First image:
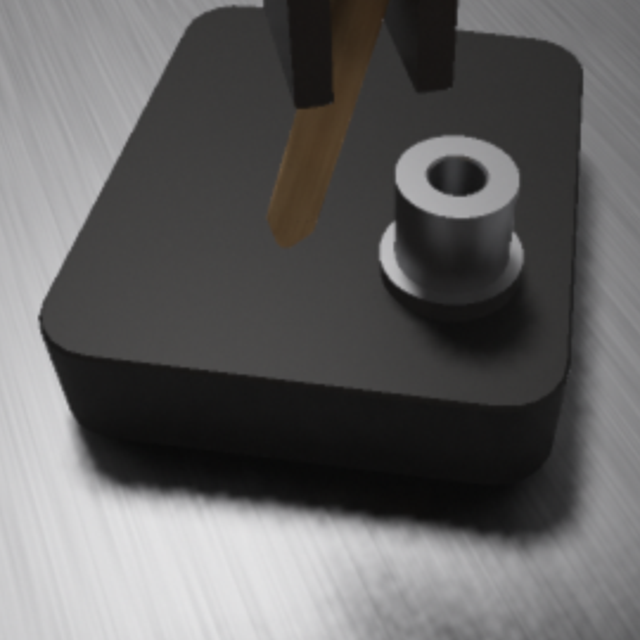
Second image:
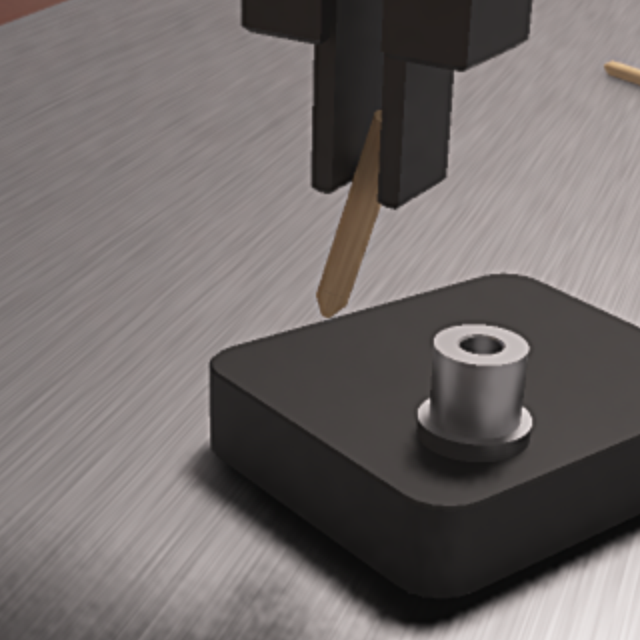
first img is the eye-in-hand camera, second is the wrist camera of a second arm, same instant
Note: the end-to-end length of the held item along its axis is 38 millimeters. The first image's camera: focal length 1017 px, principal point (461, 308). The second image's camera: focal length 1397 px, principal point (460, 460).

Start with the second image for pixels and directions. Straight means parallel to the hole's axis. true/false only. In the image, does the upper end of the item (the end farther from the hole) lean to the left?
false

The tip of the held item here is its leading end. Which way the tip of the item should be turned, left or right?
It should be turned to the right.

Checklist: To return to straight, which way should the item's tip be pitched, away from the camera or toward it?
The tip should be pitched 8° toward the camera.

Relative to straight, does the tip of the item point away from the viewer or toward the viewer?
away

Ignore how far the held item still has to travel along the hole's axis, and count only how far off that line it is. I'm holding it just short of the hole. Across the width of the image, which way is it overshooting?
To the left.

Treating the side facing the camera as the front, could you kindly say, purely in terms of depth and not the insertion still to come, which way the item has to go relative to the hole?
Toward the front

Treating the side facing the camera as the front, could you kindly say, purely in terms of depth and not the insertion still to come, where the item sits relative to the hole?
Behind it

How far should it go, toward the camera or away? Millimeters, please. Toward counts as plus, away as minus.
+1 mm
